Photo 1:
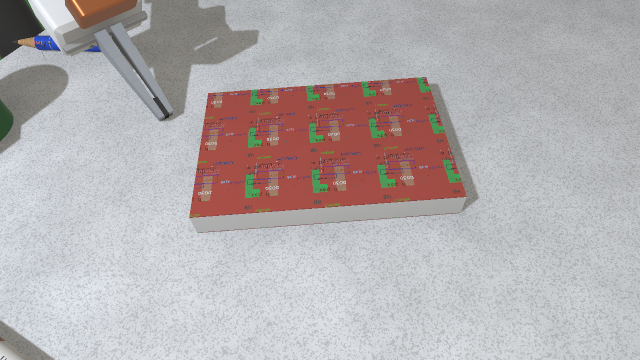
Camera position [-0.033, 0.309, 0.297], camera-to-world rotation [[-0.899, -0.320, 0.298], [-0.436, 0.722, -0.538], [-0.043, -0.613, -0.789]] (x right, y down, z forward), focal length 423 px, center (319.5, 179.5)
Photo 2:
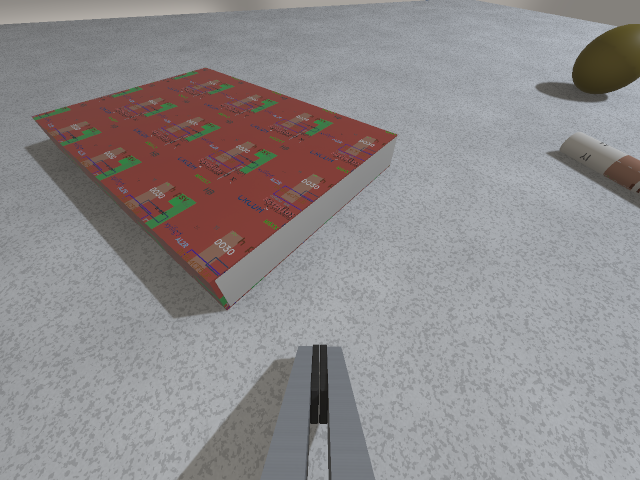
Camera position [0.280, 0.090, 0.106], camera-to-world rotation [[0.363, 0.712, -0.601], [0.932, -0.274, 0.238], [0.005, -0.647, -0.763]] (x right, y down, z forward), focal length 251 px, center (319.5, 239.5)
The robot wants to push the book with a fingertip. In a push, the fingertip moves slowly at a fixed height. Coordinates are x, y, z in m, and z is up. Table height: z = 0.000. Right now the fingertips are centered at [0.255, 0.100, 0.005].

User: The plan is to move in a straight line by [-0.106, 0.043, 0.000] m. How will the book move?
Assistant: It slides, and turns counterclockwise by about 15° (seen from above).

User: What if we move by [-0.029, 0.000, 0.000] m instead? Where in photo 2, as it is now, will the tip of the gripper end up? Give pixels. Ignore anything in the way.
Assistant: [295, 293]

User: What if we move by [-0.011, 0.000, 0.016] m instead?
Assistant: [308, 313]

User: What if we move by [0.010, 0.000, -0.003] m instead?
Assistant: [329, 389]
